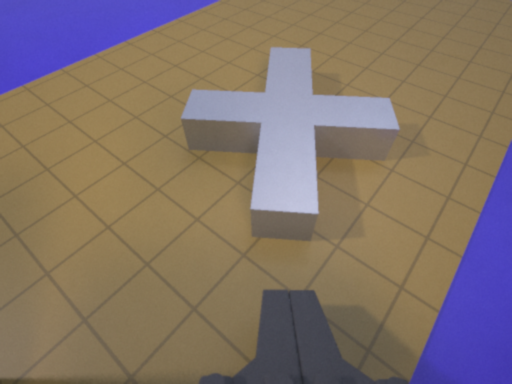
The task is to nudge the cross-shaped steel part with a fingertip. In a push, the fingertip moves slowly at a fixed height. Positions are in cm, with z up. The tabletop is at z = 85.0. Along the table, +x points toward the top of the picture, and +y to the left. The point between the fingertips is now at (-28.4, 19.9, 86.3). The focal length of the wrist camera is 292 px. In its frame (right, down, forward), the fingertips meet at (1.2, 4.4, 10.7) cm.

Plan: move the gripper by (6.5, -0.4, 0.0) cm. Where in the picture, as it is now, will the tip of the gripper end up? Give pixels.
(286, 177)

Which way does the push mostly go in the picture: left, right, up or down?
up

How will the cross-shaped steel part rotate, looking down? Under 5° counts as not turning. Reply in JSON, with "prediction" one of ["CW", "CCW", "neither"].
{"prediction": "neither"}

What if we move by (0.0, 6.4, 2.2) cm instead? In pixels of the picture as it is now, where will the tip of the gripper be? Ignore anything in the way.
(87, 290)
